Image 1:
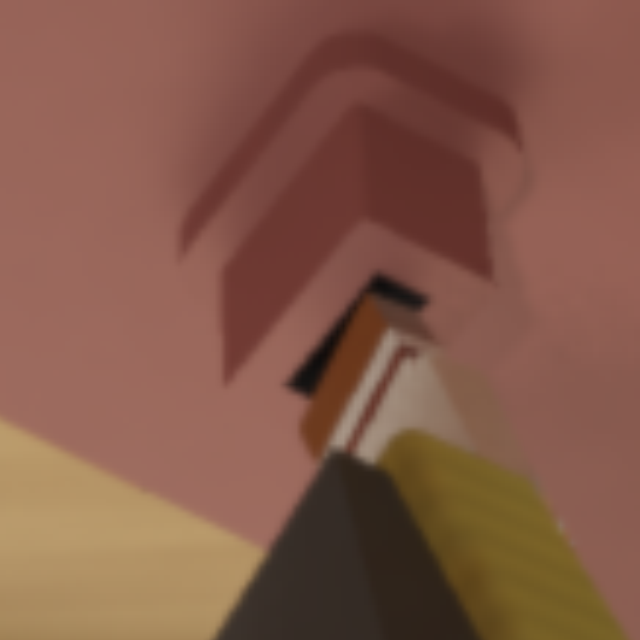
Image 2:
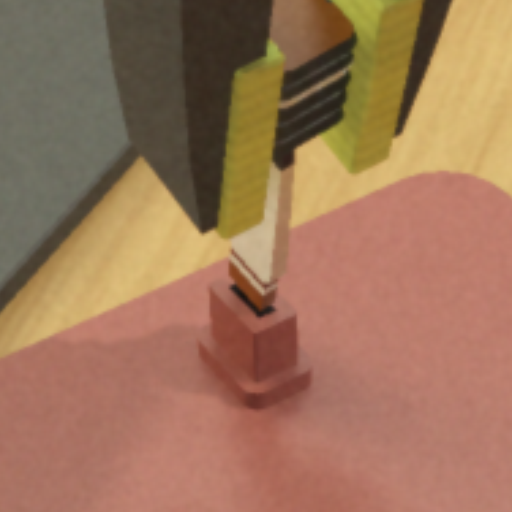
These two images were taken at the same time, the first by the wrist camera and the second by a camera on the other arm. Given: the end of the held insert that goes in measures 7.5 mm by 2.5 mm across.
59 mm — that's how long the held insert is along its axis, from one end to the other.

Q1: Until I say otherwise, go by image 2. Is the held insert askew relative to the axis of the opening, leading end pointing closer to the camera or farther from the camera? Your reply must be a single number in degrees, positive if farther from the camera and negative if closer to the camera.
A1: 15
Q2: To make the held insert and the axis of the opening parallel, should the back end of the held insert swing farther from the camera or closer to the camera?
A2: farther
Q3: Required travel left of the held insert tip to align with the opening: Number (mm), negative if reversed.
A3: -0.1
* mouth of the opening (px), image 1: [356, 343]
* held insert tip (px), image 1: [355, 367]
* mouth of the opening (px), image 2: [252, 298]
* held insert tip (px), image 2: [251, 288]
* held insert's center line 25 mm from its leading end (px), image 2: [264, 187]
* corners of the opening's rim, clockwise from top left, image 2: [228, 286], [246, 278], [277, 310], [259, 318]
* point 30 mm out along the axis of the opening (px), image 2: [246, 131]
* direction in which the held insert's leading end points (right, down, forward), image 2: [-0.12, 0.53, 0.84]
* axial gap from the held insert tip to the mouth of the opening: 1.7 mm
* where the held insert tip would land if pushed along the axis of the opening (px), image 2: [251, 297]
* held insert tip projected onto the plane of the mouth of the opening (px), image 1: [354, 346]
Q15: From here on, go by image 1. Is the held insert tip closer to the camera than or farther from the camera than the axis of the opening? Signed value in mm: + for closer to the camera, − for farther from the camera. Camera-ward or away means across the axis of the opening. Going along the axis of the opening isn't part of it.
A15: -0.2
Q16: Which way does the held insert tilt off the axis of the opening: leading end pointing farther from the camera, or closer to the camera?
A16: farther
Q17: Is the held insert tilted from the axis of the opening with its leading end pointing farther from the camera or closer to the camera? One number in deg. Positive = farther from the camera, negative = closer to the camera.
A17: 11
